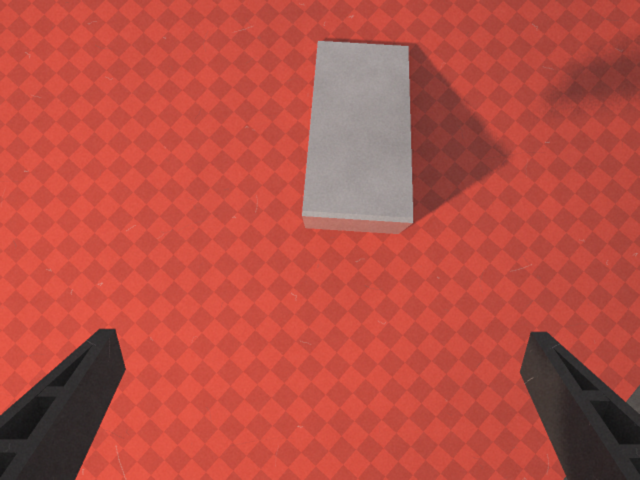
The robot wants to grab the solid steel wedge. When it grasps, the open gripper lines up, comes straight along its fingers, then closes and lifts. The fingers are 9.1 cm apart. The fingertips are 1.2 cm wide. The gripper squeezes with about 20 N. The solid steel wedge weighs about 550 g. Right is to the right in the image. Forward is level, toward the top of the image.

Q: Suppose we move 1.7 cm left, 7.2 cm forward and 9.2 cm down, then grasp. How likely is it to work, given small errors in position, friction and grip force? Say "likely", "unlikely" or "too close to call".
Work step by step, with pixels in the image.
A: Open fingertips: (178, 154) and (389, 155)
Their height above the table: 1.1 cm
Way in: a finger hits the solid steel wedge at (396, 193).
Answer: unlikely

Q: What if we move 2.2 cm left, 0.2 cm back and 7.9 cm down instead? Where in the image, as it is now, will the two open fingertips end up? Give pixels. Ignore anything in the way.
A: (150, 330) and (383, 332)
